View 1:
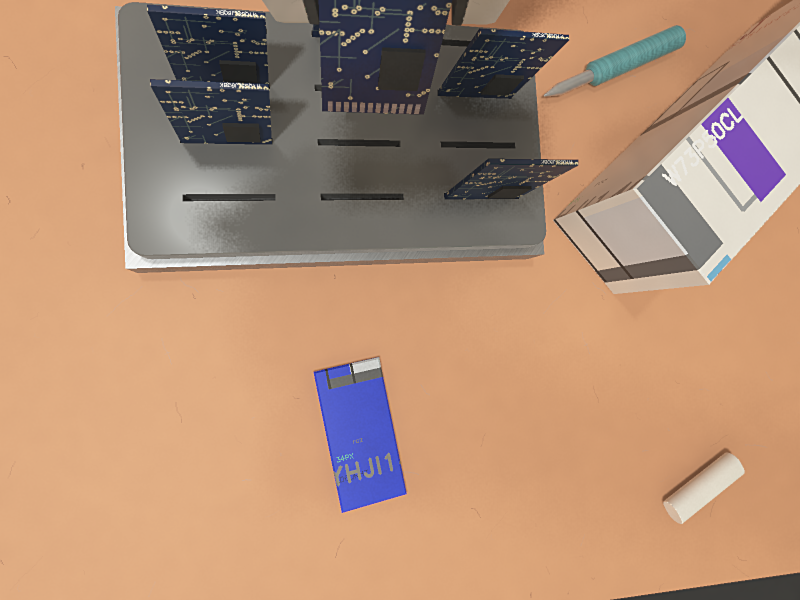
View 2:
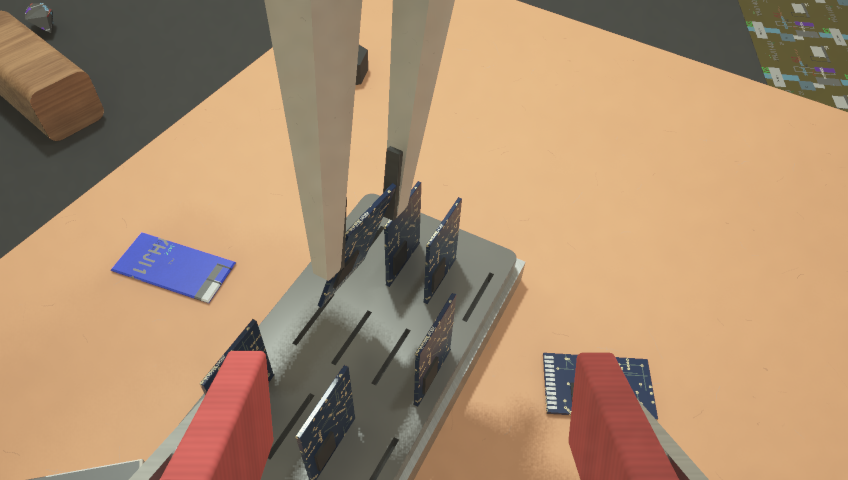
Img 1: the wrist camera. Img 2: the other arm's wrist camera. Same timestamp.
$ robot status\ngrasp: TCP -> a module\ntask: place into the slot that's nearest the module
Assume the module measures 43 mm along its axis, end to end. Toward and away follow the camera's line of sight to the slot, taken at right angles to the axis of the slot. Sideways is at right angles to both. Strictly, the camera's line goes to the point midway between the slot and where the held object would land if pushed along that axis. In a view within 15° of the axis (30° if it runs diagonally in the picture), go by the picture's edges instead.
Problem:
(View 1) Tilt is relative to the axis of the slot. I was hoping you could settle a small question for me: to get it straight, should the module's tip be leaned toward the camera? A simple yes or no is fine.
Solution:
No
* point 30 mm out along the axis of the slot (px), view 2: (347, 292)
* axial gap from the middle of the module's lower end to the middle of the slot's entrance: 32.1 mm
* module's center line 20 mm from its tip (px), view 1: (379, 51)
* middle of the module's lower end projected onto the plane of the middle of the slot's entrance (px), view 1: (355, 151)

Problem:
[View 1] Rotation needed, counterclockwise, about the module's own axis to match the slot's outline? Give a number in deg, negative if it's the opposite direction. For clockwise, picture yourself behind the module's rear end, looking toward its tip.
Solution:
+3
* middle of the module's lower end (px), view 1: (373, 110)
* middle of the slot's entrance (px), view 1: (359, 142)

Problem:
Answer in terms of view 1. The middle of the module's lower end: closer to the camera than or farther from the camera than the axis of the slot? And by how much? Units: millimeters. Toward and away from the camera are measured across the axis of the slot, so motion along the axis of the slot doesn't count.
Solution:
3.3 mm closer
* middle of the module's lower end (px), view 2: (341, 282)
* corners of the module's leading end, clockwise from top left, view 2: (360, 257), (364, 260), (321, 308), (317, 305)
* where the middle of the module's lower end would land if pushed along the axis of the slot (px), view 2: (347, 330)
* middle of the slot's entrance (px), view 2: (352, 336)
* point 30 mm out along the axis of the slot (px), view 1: (376, 103)
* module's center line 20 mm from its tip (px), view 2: (354, 250)

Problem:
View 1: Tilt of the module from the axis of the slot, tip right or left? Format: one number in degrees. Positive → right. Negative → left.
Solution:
+11

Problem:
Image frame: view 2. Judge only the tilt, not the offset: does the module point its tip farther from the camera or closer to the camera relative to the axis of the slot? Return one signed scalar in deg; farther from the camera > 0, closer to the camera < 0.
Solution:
+6

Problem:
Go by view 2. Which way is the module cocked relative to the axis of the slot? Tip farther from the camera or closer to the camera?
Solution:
farther

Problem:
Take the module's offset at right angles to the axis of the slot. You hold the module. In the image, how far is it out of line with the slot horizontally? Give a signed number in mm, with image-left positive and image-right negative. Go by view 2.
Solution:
+1.5 mm

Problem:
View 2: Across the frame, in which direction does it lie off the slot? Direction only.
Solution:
left

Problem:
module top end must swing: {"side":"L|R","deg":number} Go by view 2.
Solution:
{"side":"L","deg":15}
